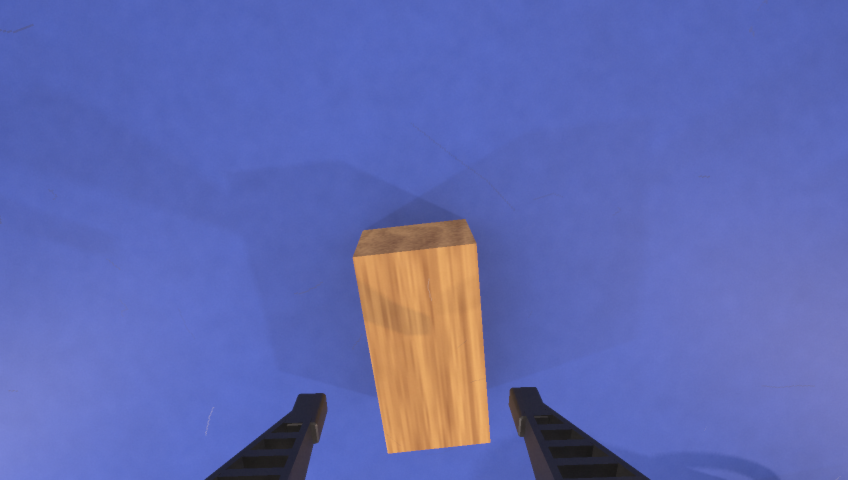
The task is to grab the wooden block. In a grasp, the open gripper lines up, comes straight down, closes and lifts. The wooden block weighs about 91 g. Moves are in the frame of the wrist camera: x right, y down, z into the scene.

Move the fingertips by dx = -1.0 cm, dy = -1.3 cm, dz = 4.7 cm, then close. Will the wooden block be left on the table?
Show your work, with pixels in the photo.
Open fingertips: [330, 334] and [468, 330]
Their height above the table: 0.7 cm
Way in: a finger hits the wooden block at [479, 356].
Answer: Yes

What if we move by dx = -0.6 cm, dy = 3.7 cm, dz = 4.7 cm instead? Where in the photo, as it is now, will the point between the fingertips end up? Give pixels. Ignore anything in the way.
[406, 436]

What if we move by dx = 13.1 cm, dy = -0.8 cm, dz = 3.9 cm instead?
[703, 347]

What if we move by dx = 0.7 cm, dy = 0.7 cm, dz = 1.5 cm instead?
[436, 402]

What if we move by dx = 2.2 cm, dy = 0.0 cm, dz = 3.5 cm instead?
[469, 368]

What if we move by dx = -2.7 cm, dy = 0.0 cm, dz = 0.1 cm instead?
[345, 399]

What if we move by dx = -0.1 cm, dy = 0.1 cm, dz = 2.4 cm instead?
[416, 379]

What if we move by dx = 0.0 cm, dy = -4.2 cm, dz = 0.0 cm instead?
[418, 282]
